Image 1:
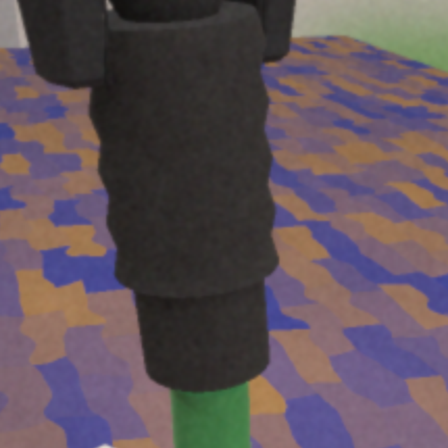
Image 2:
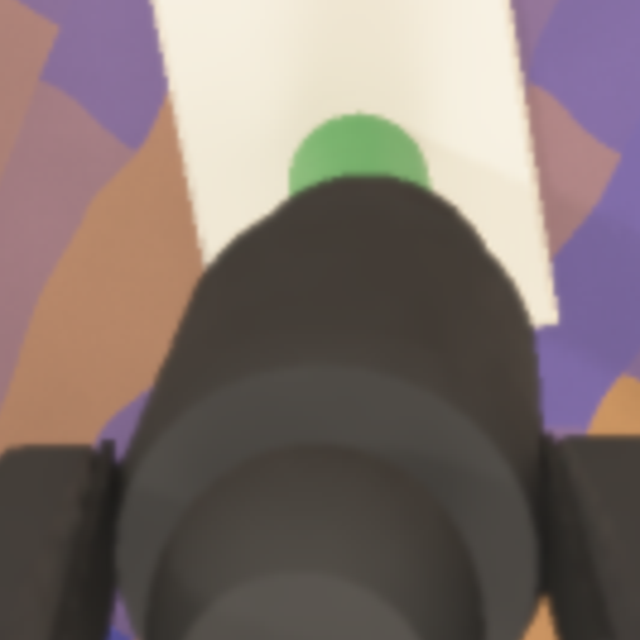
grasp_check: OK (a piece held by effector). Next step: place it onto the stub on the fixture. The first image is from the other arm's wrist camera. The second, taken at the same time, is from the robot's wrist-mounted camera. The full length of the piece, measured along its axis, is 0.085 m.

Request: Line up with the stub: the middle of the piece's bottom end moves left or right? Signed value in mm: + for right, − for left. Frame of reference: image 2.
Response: 0.1
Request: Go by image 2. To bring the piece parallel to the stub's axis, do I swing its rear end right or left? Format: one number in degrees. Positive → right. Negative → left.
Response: 4
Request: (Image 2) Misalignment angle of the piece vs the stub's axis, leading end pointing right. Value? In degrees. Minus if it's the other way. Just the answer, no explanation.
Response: 4
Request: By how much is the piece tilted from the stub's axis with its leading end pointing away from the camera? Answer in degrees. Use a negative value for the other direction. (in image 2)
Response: 1
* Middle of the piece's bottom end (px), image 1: (208, 362)
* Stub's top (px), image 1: (209, 379)
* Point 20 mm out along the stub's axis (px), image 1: (204, 285)
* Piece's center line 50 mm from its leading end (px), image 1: (179, 105)
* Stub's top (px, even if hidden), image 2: (367, 289)
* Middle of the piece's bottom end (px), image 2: (367, 300)
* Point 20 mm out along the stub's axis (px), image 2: (372, 352)
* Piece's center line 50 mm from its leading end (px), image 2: (337, 488)
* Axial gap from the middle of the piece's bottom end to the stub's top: 3.7 mm
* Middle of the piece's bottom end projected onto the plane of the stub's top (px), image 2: (366, 289)
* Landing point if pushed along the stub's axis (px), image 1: (208, 379)
